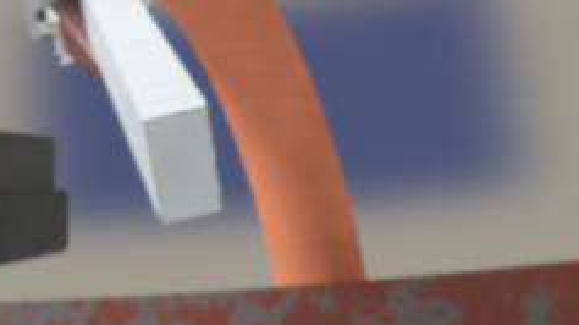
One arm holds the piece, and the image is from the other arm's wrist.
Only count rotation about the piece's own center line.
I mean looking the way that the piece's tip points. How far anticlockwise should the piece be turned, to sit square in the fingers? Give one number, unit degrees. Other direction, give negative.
-2
